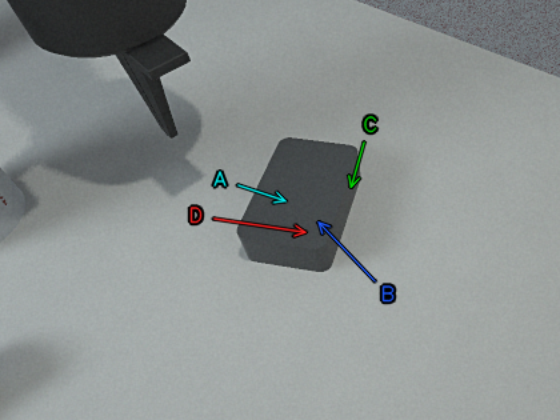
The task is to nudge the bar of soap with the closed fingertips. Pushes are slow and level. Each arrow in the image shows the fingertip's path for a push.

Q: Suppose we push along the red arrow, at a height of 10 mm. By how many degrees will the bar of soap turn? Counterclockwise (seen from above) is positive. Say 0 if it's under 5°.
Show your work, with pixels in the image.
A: The push goes from [213, 218] to [305, 232].
In the image, it goes mostly right.
The center of mass is at [304, 201].
The push's line passes below the center of mass.
Pushing right, below the center of mass, turns it counterclockwise.
Answer: 39
